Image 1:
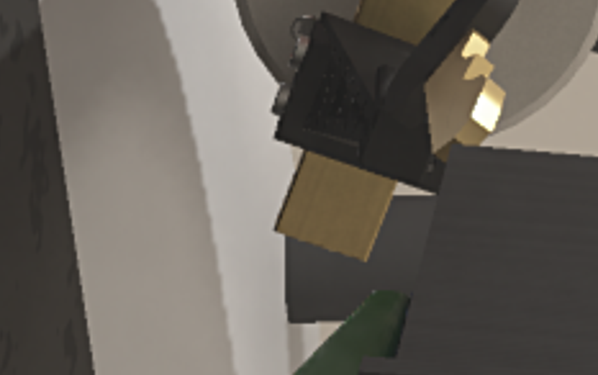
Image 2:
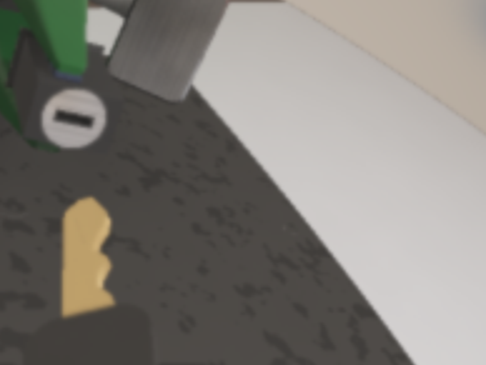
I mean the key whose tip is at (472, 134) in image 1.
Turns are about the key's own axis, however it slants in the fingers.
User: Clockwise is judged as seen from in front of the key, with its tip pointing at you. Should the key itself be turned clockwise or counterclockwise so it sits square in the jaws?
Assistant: Counterclockwise

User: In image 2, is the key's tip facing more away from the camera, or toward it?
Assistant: Away

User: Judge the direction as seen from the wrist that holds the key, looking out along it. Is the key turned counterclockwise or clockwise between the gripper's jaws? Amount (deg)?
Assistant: Counterclockwise, 18 degrees
